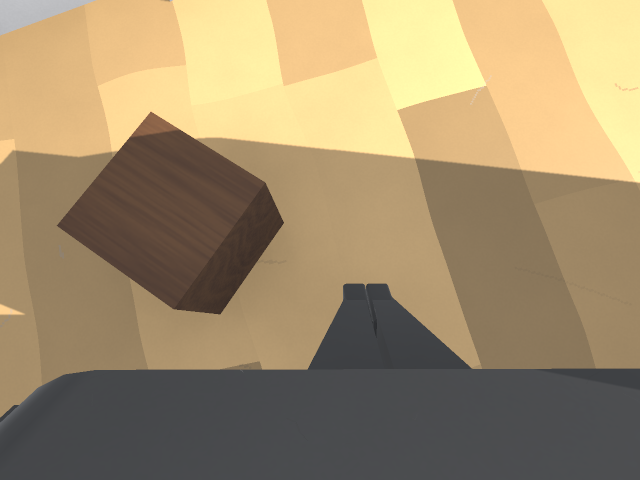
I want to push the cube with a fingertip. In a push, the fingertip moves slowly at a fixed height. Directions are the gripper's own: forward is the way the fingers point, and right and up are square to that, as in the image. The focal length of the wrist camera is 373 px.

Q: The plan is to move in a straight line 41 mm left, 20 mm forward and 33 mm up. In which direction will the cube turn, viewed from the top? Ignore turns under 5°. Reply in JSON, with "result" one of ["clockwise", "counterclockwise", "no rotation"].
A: {"result": "counterclockwise"}
